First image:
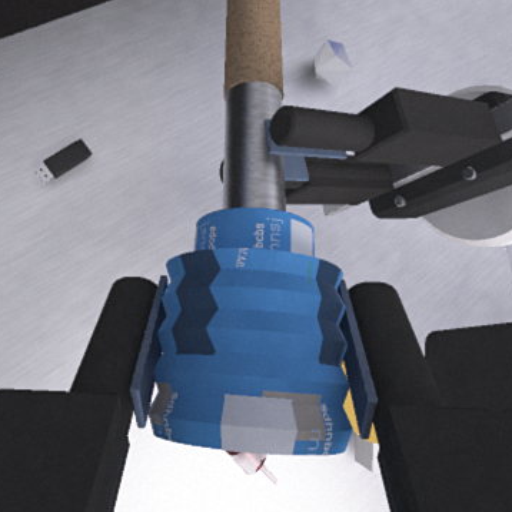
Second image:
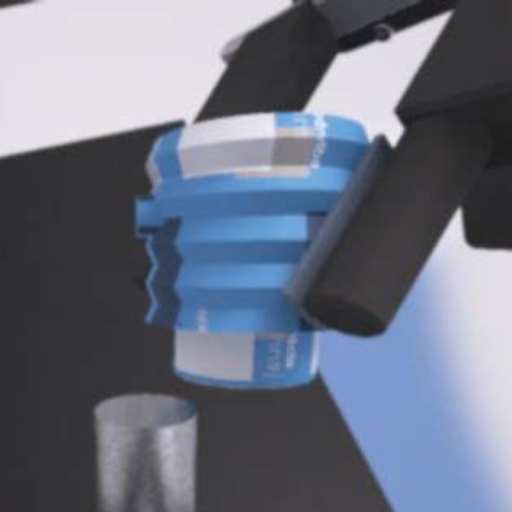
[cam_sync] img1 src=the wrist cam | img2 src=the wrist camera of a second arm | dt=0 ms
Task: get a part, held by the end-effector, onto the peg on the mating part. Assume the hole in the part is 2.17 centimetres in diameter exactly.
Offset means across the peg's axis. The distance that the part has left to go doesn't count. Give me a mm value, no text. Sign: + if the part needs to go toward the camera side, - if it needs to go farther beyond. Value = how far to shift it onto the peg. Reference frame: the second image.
13.9

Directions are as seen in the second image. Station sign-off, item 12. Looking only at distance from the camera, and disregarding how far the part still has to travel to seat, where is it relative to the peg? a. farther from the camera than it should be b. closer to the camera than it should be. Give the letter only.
a

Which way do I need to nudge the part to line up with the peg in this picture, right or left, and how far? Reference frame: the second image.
Left, 19.6 mm

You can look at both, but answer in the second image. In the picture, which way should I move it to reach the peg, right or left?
left

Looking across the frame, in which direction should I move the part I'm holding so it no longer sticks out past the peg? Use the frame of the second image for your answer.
To the left.

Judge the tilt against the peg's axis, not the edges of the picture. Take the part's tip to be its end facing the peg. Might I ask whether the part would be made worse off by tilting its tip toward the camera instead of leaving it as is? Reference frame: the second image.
Yes

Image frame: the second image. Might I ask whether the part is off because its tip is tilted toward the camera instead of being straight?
Yes
